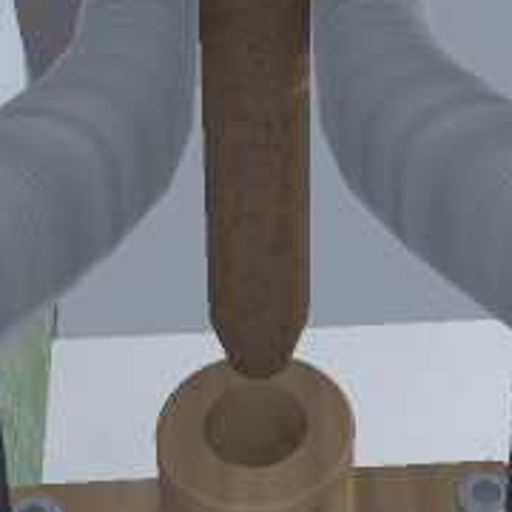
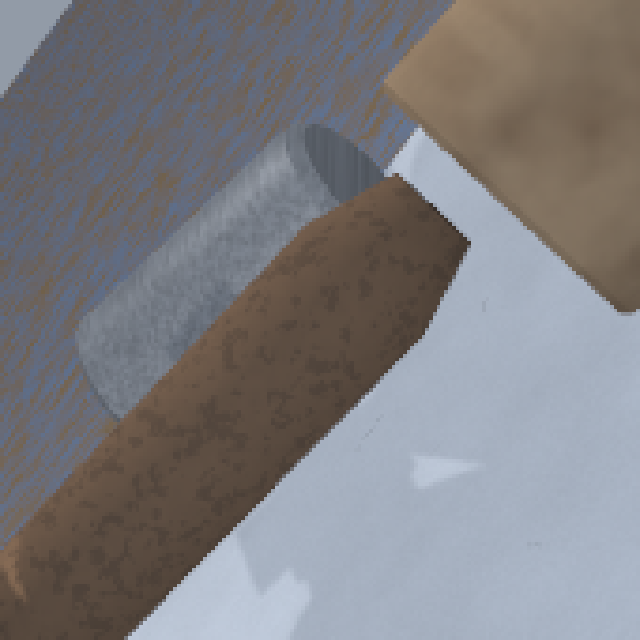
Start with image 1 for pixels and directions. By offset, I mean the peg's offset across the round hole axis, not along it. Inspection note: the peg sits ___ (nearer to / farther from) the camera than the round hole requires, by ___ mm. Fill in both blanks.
Farther from, 5 mm
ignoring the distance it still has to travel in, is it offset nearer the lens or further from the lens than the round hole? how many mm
further from the lens, 5 mm
